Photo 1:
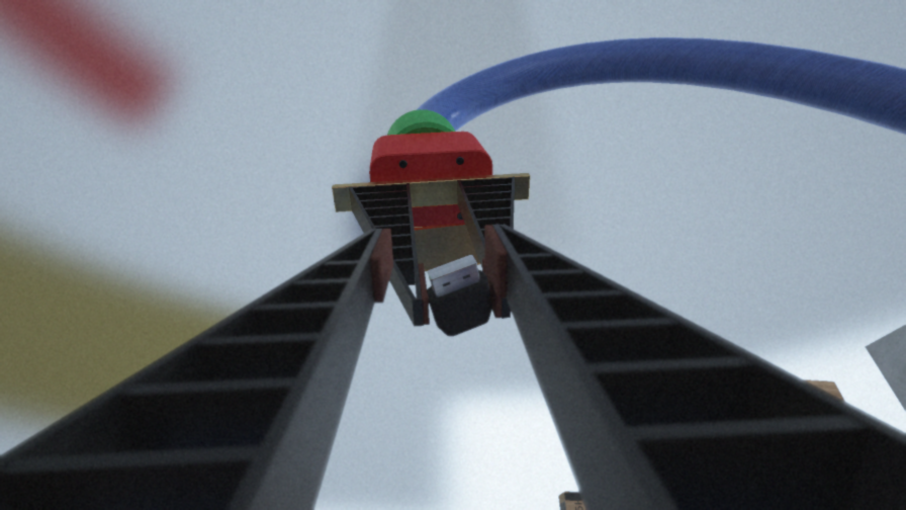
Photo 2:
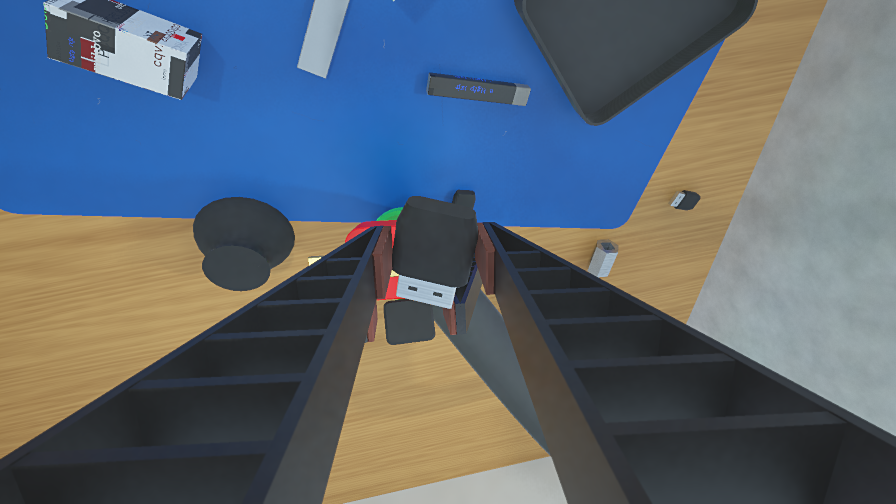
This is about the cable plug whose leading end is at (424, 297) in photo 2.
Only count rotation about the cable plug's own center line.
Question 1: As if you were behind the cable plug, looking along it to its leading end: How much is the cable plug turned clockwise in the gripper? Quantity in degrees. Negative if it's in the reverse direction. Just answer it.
12
